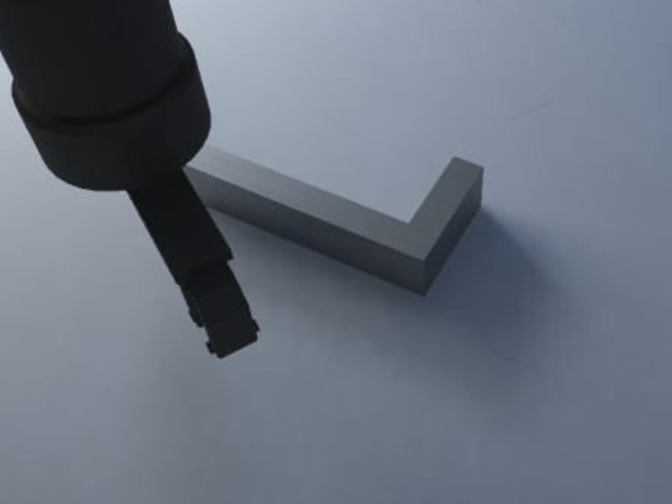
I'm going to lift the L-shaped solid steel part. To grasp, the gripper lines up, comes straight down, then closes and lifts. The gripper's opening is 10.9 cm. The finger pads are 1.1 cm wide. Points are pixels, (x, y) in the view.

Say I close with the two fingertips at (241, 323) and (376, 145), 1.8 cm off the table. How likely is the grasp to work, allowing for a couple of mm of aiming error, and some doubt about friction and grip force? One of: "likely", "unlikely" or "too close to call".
likely
